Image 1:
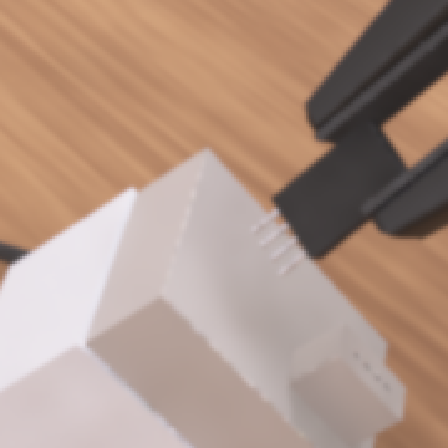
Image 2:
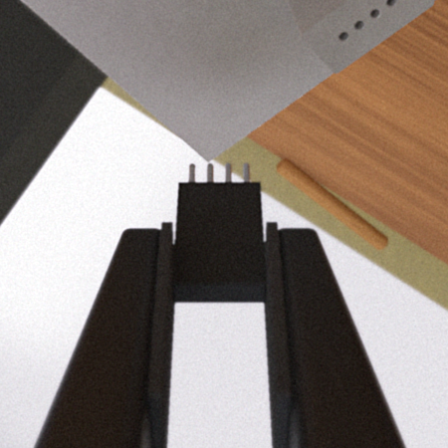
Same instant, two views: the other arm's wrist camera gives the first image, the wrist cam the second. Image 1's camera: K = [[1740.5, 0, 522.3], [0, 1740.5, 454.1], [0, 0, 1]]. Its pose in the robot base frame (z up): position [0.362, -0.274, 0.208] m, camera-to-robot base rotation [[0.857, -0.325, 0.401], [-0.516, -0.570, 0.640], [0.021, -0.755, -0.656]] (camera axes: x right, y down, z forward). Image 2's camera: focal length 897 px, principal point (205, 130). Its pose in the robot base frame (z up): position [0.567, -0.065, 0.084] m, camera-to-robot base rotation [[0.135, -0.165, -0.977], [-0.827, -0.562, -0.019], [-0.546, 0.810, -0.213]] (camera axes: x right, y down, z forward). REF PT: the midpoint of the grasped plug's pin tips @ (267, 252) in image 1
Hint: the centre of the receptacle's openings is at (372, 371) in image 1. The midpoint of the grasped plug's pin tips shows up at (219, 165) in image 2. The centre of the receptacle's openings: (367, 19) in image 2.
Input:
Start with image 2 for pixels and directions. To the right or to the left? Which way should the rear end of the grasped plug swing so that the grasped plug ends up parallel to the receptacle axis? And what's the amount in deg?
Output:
7° right

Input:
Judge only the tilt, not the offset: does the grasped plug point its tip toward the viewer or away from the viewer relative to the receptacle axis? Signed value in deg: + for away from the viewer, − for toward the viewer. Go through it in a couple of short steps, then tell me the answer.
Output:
Tip at (219, 165)
20 mm back along its center line: (219, 264)
If it were straight, that would be at (242, 268)
The difference has a component of 10.5 px toward the viewer
At about 5.68 px/mm, that's 10.5 / 5.68 = 1.8 mm
Its rear end leans asin(1.8 / 20) = 5° that way, so its tip points away from the viewer
=> 5

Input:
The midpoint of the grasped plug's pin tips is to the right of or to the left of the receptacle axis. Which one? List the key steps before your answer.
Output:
Tip at (219, 165), receptacle at (367, 19)
Gap along the axis ≈ 2.7 mm
Pushed straight in, it lands at (216, 153)
Its miss has a component of 187.0 px to the left
Scale that way ≈ 7.3 px/mm
Offset = 187.0 / 7.3 = 25.6 mm
=> left

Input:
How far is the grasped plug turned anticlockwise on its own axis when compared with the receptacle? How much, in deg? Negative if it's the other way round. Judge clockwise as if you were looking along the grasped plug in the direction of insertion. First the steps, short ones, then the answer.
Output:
Across its tip, its midline runs from (189, 165) to (249, 165)
Matched to the receptacle, that would run from (196, 180) to (243, 150)
So it's rolled about 39° clockwise
=> -39

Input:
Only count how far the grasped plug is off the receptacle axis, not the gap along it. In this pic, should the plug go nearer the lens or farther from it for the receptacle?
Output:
Nearer

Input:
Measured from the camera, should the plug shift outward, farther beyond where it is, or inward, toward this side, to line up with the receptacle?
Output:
Inward
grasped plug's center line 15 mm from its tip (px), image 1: (341, 192)
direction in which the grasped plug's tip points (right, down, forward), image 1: [-0.77, 0.55, 0.33]
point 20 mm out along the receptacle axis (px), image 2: (415, 108)
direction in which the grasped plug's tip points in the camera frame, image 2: [0.01, -0.57, 0.82]
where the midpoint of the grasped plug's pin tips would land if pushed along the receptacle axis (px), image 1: (253, 260)

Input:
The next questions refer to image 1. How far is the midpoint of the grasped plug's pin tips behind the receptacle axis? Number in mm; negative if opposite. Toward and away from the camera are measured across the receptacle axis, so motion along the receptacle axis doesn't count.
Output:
-16.0

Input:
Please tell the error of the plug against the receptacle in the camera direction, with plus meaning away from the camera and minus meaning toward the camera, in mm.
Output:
-16.0 mm
